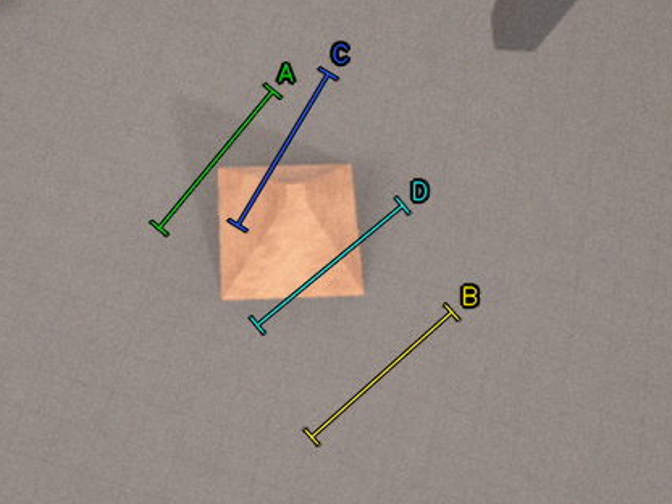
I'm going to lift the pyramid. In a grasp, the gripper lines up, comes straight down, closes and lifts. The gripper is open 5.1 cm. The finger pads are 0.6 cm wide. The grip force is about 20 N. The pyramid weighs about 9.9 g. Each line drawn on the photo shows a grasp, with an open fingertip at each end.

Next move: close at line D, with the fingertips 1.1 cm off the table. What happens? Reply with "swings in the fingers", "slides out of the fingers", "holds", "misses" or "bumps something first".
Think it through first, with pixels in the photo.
Open fingertips: [257, 325] and [402, 205]
Way in: clear.
The fingers overlap it by 0.5 cm from their tips.
They meet a corner or a slope.
That's too steep for friction to hold.
Answer: slides out of the fingers
